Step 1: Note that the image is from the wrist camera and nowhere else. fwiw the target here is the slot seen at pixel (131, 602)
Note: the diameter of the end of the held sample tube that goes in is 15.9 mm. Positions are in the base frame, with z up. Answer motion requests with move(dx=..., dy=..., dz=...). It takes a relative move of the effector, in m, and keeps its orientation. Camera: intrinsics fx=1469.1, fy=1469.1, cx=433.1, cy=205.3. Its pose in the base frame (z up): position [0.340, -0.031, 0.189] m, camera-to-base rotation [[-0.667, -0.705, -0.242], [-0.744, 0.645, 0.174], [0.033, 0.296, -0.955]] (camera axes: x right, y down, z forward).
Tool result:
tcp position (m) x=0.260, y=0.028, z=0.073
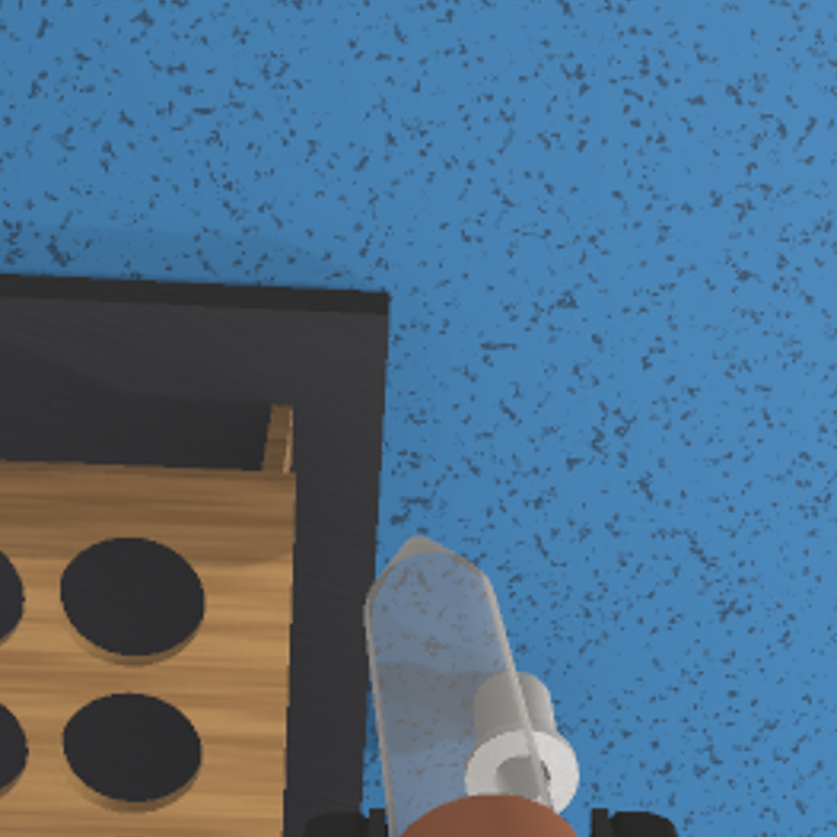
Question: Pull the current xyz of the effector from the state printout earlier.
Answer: x=0.260, y=0.028, z=0.073

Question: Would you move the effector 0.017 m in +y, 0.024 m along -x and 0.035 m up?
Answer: move(dx=-0.024, dy=0.017, dz=0.035)

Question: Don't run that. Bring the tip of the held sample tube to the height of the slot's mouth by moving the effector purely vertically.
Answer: move(dx=0.000, dy=0.000, dz=-0.006)
